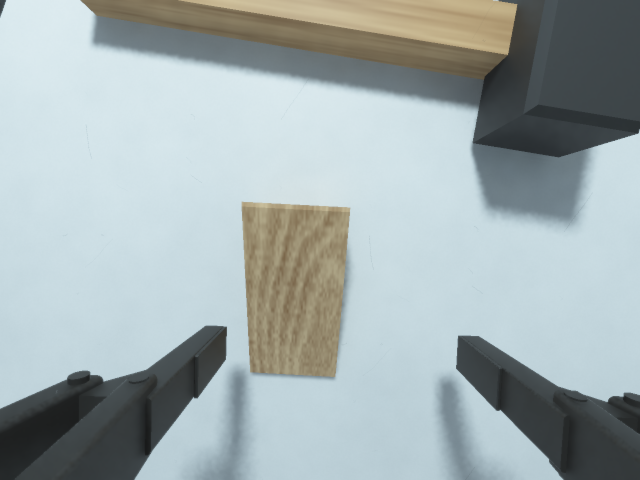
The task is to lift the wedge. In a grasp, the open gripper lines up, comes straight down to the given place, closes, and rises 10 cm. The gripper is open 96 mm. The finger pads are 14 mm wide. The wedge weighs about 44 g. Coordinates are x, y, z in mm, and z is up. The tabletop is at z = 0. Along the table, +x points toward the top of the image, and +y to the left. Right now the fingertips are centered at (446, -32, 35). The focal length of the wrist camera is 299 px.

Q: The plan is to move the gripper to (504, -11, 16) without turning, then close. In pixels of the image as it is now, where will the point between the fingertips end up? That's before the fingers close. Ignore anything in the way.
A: (295, 210)

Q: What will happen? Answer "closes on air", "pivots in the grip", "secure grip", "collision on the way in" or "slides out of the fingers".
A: secure grip

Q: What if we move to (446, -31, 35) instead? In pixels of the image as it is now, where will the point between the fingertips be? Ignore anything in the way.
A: (339, 347)

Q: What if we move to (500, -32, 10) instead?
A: (338, 217)

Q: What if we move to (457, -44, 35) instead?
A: (370, 321)

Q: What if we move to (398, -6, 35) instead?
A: (280, 458)

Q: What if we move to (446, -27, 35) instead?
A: (328, 347)

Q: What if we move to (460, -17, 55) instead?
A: (303, 329)

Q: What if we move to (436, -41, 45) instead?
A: (365, 381)
